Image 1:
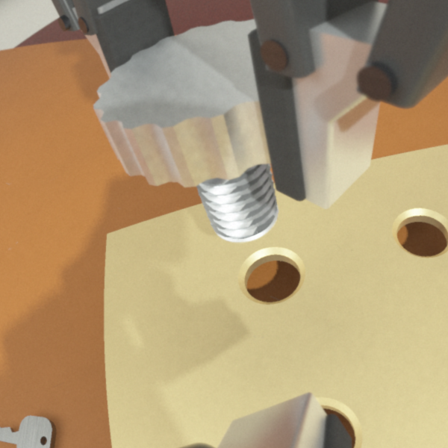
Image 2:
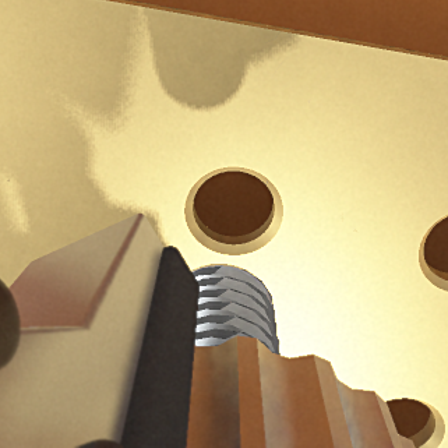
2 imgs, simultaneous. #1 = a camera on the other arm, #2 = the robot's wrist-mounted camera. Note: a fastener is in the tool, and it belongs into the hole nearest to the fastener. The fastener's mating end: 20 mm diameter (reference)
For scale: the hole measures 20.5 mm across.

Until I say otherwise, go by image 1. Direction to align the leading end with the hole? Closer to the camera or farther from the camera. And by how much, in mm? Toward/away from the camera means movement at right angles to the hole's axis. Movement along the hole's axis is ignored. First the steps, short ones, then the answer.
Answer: Image 1: leading end at (245, 217), hole at (271, 274)
Image 2: leading end at (219, 307), hole at (233, 212)
Let g be the gap along the axis, d the offset away from image 1's camera, and s the offset to the right in image 1
s ≈ -2.7 mm
In image 1 it looks 17.6 mm out along the axis: 0.57 g + 0.82 d + 0.01 s = 17.6
In image 2 it looks 17.1 mm out along the axis: 0.47 g - 0.87 d + 0.15 s = 17.1
Solving: g = 33.7 mm, d = -1.9 mm
Answer: Farther, 1.9 mm
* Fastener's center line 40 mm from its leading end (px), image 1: (211, 96)
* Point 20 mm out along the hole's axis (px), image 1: (261, 239)
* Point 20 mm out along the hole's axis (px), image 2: (234, 258)
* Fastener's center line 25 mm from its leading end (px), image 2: (218, 425)
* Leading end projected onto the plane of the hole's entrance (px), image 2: (221, 217)
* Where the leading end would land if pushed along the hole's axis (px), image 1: (265, 281)

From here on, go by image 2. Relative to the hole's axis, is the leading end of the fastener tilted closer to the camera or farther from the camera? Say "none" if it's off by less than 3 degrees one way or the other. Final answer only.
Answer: none
